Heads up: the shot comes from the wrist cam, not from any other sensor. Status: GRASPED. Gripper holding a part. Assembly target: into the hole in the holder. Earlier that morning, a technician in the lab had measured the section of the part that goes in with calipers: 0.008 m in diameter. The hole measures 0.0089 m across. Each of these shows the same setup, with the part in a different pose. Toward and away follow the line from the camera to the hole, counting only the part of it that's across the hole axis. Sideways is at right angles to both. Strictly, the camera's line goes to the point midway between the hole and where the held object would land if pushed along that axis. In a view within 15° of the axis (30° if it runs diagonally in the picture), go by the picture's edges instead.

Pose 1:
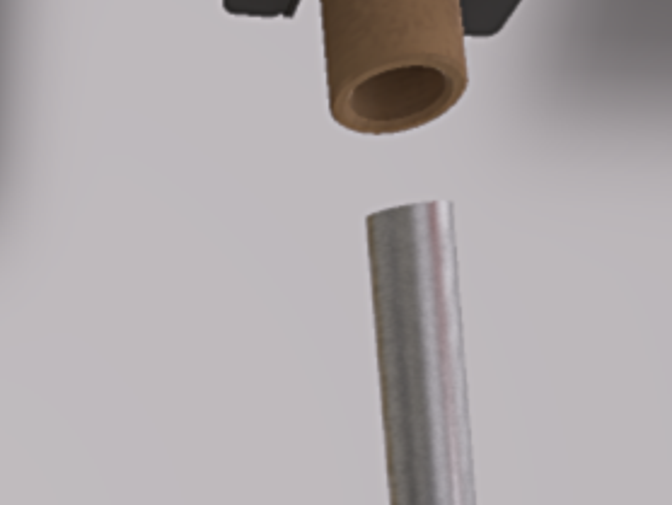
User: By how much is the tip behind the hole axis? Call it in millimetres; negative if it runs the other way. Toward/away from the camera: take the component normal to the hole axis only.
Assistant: 1.4
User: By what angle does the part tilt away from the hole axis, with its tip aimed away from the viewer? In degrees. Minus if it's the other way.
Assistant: -20.4
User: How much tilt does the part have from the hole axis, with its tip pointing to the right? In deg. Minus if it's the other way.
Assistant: 1.2
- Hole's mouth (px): [397, 98]
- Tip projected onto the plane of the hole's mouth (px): [397, 107]

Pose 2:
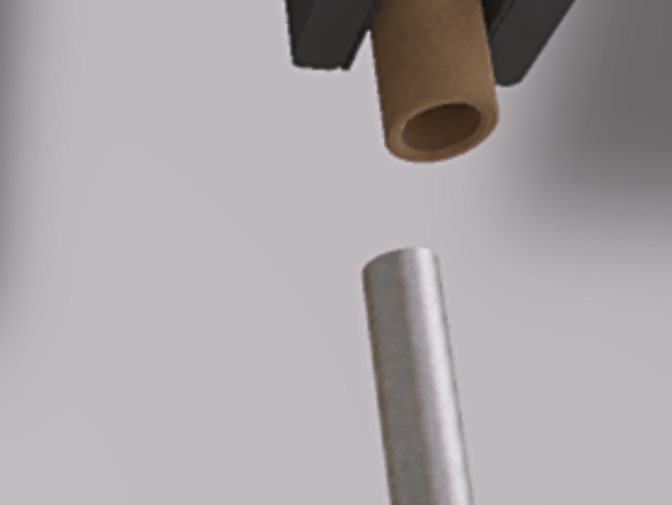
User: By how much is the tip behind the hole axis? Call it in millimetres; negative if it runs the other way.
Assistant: -8.9
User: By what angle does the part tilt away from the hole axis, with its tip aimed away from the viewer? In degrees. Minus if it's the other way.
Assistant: 0.0
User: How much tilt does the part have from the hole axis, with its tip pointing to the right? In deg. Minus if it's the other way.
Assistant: 0.0
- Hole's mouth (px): [441, 131]
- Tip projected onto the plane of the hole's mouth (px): [376, 100]

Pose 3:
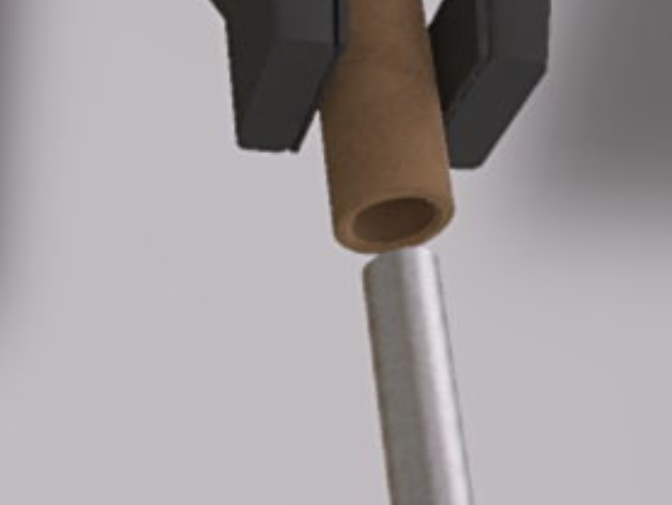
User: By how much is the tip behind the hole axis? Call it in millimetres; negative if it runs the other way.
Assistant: 0.0
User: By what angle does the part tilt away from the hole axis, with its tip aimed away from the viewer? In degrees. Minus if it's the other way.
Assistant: 0.0
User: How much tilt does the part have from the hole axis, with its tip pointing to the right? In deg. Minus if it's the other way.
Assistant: 0.0
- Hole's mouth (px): [393, 224]
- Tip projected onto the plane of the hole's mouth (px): [393, 224]

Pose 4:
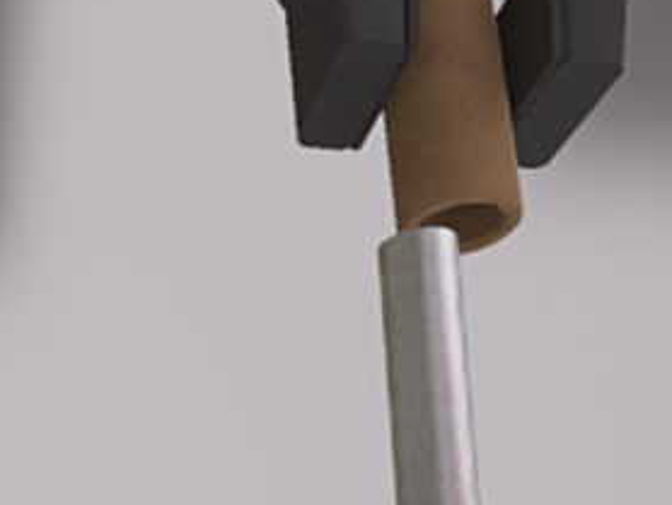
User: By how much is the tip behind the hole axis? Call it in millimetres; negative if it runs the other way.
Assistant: -5.8
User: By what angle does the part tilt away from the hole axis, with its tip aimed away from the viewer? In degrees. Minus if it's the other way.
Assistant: -4.1
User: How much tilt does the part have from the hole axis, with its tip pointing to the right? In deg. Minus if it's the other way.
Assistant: 2.0
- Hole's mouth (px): [459, 228]
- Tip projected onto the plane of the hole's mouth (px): [412, 210]

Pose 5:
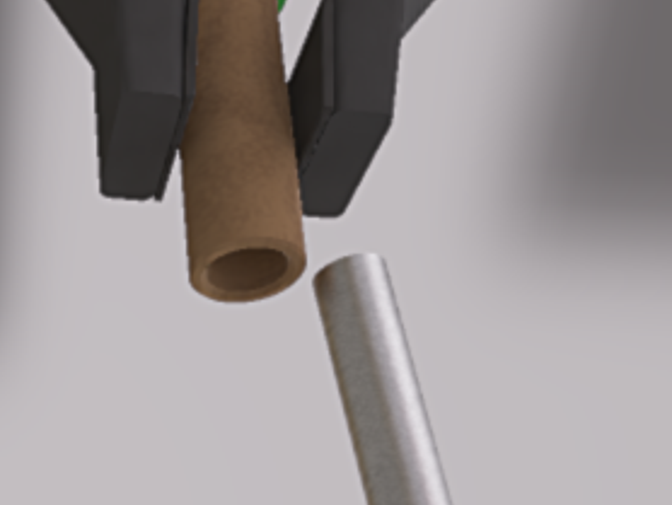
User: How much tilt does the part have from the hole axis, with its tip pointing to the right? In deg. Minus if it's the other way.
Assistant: -6.1
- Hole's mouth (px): [247, 273]
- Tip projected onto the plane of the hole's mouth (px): [348, 269]

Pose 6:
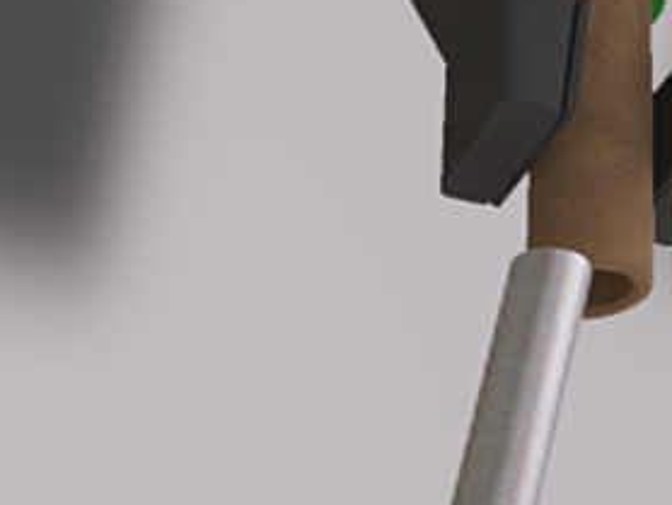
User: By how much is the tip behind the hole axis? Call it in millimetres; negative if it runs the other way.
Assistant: -11.2
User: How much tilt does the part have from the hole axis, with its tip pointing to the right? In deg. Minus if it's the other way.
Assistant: 9.7
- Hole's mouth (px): [587, 293]
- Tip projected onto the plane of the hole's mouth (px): [550, 243]

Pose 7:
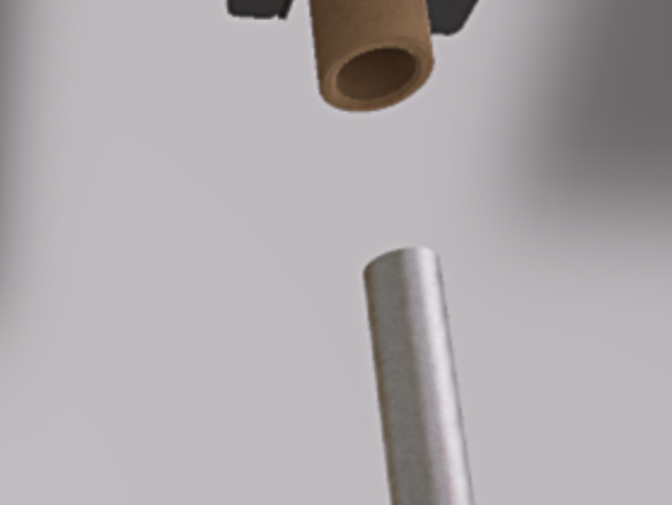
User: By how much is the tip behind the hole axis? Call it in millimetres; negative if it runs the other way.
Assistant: -0.5
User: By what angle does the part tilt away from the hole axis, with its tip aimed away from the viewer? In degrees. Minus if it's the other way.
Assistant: 0.0
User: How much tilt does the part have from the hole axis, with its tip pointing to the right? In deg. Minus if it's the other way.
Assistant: 0.1
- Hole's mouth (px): [376, 78]
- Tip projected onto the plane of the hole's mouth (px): [375, 75]

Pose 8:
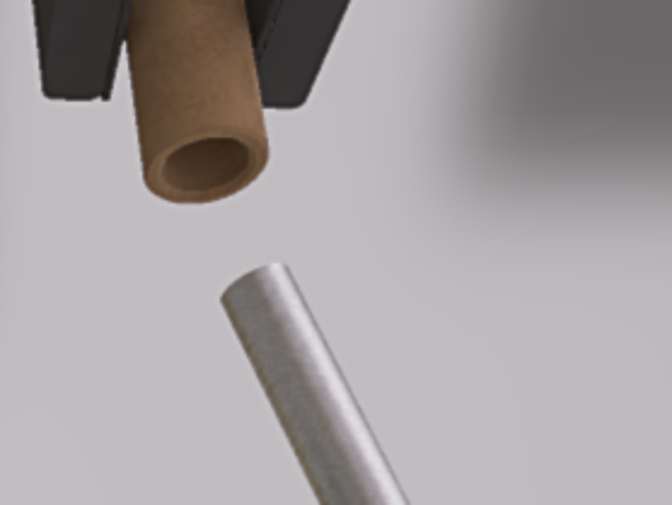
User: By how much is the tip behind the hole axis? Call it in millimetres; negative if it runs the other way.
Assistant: 13.0
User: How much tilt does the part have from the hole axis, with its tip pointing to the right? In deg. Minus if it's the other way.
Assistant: -15.1
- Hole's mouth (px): [206, 169]
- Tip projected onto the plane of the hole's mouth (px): [245, 231]
